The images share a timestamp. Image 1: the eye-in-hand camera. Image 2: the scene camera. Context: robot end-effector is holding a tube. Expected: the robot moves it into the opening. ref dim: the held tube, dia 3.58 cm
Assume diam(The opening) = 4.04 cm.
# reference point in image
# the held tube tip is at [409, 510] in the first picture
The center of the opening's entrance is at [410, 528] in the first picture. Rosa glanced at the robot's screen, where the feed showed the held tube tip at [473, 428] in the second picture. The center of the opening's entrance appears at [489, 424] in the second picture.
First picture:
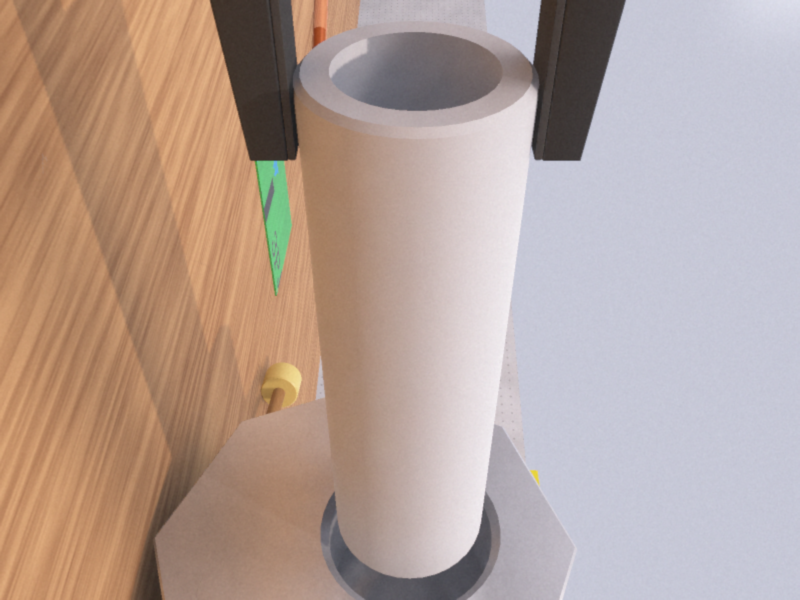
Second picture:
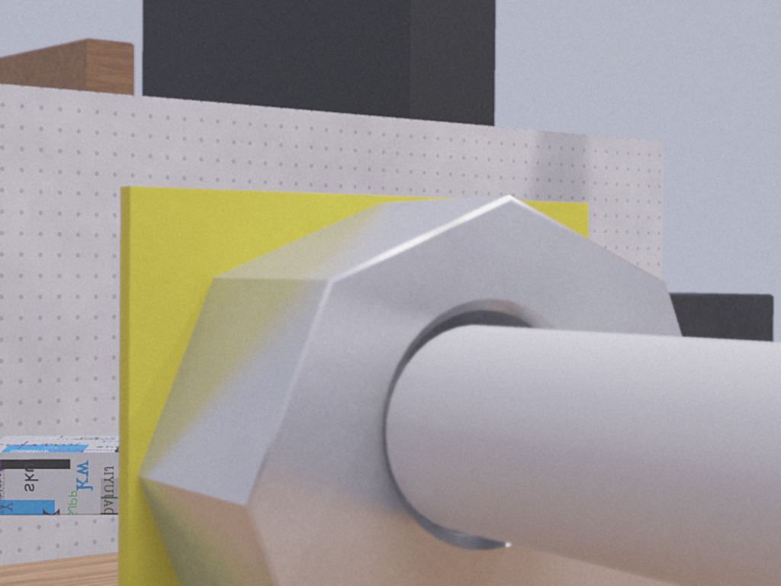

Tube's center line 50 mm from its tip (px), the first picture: [411, 376]
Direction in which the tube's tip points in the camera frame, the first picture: [0.00, 0.74, 0.68]
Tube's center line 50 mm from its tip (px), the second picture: [665, 457]
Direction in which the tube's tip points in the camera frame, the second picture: [-0.52, -0.01, 0.85]
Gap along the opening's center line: 1.2 mm
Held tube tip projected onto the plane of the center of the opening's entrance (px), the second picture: [469, 427]
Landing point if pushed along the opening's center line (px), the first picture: [409, 513]

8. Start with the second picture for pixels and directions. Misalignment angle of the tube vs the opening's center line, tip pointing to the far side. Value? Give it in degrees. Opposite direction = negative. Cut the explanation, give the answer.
0

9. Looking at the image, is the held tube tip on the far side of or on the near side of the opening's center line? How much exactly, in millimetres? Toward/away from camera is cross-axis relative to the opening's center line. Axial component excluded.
Near side, 4.1 mm

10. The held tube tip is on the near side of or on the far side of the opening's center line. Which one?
Near side

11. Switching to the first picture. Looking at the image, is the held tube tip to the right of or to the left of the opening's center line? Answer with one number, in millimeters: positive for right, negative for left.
-0.4

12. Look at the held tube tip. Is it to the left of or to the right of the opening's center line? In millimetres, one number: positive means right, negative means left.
-0.4
